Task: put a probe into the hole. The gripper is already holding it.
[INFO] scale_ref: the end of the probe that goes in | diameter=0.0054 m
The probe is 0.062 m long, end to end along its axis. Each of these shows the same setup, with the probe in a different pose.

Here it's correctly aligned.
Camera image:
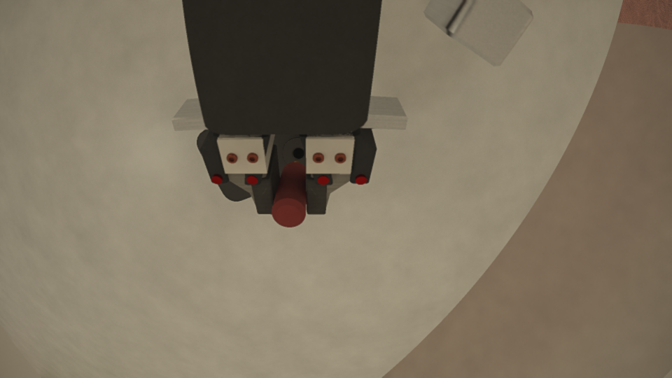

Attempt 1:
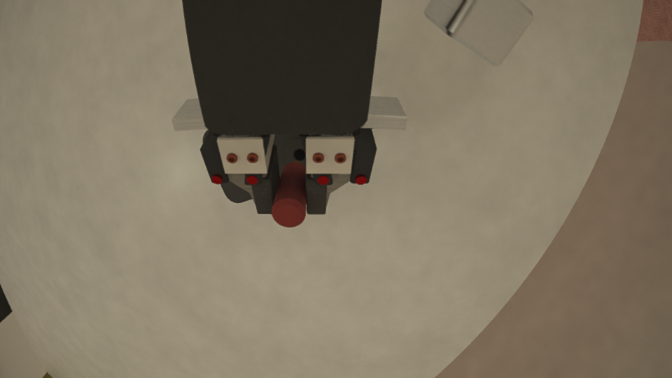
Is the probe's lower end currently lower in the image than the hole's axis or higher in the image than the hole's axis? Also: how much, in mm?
lower, 1.5 mm

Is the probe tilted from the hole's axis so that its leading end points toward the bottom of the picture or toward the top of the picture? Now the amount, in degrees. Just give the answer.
up, 7°

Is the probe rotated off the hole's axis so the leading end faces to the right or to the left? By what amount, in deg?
left, 8°
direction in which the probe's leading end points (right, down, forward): [-0.06, -0.45, 0.89]
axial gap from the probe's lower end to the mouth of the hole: 7.2 mm

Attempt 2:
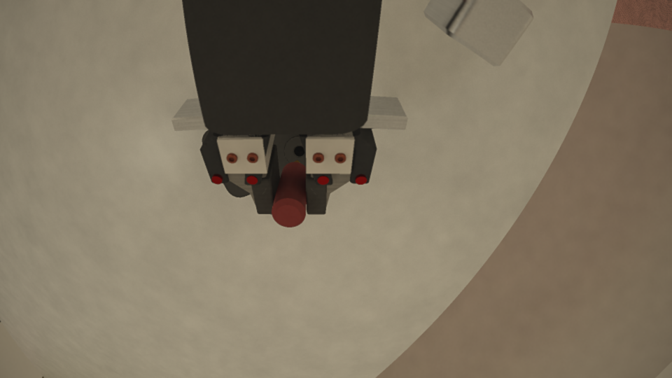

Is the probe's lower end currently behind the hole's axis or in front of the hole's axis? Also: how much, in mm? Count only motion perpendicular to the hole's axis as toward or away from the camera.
in front, 1.9 mm

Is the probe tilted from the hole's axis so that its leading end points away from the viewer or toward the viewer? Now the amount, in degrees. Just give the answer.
0°

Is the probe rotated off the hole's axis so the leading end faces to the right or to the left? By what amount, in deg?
0°
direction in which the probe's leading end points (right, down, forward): [-0.06, -0.45, 0.89]
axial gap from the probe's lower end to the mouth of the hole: 20.9 mm

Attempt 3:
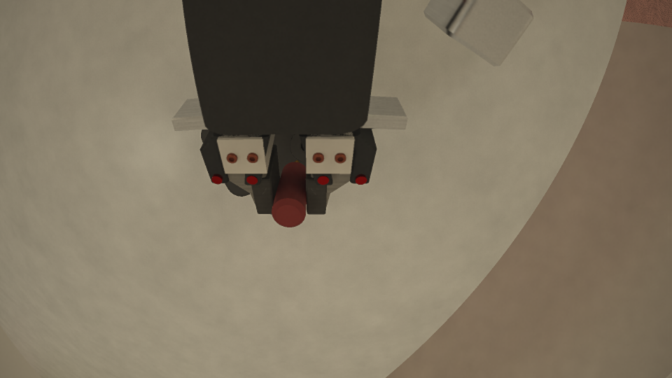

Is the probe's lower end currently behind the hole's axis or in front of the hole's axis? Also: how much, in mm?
behind, 6.8 mm

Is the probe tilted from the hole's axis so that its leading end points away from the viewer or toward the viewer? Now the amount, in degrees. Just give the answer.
0°

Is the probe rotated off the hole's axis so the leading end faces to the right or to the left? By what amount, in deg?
0°
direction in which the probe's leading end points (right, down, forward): [-0.06, -0.45, 0.89]
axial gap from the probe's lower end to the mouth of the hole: 7.8 mm

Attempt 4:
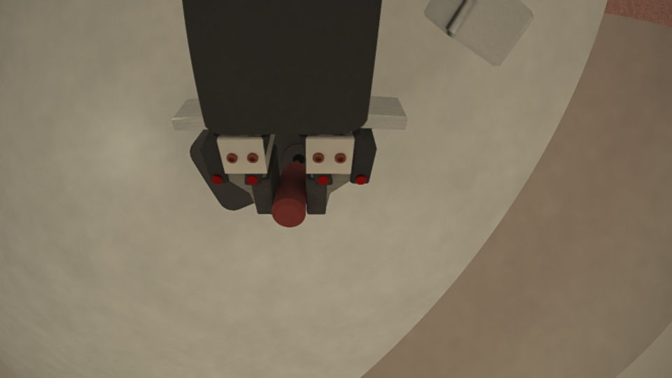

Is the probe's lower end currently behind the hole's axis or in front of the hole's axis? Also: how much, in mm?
in front, 2.3 mm

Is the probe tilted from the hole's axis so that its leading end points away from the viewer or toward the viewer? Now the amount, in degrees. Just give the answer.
away, 4°

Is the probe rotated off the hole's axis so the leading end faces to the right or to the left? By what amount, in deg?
right, 6°
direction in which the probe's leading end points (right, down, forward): [-0.06, -0.45, 0.89]
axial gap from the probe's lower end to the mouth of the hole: 5.0 mm

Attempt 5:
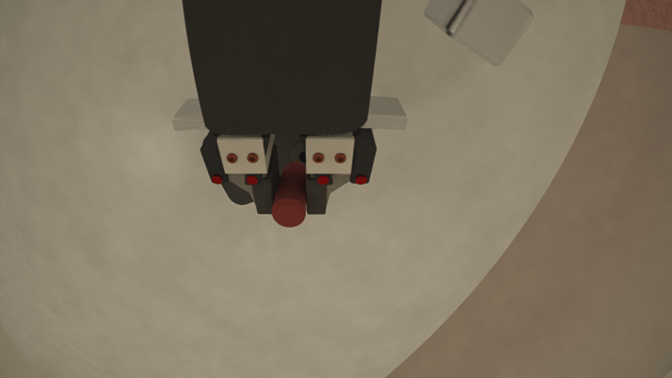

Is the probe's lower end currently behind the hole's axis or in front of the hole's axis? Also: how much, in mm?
in front, 1.6 mm

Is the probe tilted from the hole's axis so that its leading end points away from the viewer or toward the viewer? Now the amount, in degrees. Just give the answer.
0°

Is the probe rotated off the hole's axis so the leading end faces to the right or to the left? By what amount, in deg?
0°
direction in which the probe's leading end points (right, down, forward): [-0.06, -0.45, 0.89]
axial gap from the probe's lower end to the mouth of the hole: 10.5 mm

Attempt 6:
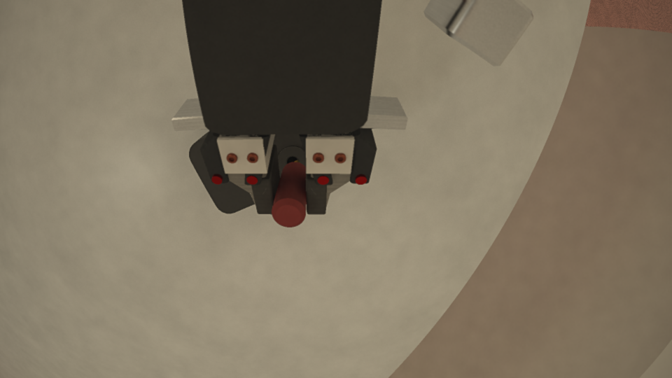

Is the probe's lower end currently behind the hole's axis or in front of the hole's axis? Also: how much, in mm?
in front, 4.7 mm

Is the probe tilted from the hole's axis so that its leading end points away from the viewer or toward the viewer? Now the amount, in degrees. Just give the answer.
toward, 4°

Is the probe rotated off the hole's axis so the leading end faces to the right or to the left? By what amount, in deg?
right, 6°
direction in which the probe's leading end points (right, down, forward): [-0.06, -0.45, 0.89]
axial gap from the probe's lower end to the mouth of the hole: 11.7 mm

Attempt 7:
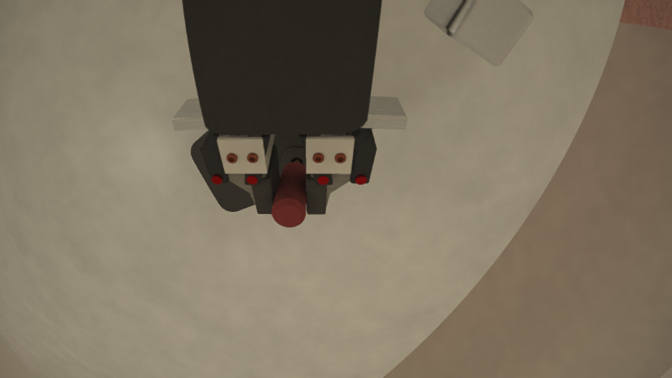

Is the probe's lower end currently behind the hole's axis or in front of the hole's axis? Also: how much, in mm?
in front, 3.4 mm

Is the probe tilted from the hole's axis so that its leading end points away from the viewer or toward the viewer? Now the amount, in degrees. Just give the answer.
0°

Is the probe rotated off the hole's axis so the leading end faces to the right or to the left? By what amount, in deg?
right, 1°
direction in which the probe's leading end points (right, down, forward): [-0.06, -0.45, 0.89]
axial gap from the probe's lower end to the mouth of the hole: 3.1 mm
